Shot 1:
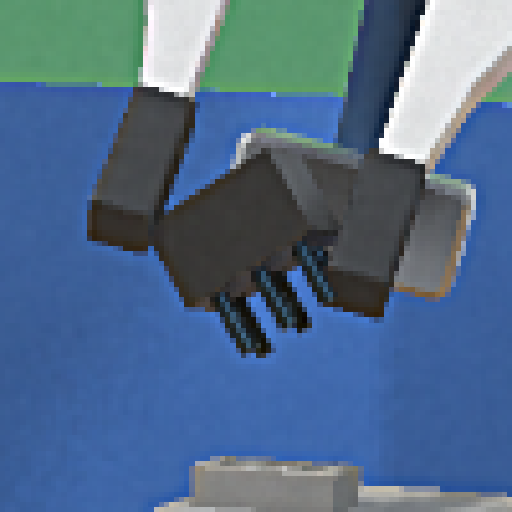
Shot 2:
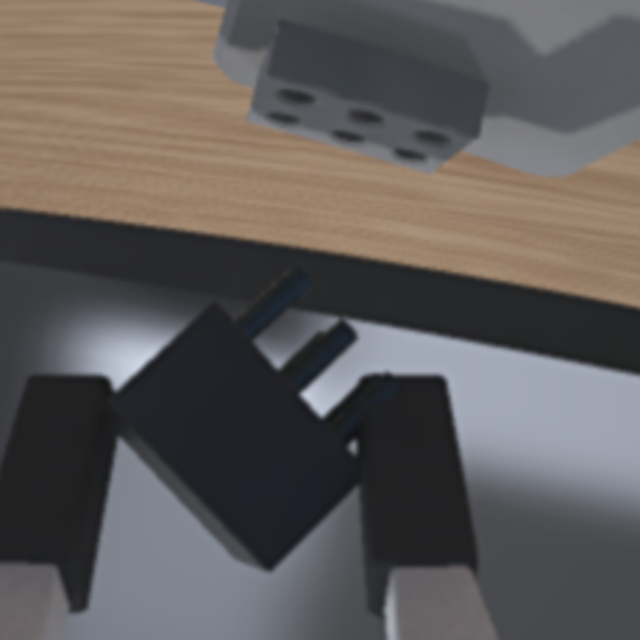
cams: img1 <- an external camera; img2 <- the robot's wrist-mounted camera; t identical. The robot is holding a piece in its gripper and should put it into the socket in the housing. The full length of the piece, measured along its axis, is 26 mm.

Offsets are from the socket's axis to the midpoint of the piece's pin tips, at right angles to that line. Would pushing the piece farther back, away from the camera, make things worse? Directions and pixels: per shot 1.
No
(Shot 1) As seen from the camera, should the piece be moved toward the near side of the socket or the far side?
far
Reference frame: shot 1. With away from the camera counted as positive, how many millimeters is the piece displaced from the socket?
-6.9 mm
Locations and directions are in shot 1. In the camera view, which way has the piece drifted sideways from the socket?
To the right
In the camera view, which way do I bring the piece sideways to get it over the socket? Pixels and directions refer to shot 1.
To the left
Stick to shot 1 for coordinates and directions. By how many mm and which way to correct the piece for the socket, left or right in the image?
2.6 mm left
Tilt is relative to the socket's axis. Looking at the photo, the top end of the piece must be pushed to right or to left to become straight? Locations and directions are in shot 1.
right
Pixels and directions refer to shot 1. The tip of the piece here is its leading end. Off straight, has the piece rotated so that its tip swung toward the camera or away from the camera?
Toward the camera
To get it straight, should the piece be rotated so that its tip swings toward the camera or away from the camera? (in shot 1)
Away from the camera
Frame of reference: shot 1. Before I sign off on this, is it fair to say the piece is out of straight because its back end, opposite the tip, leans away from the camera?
Yes
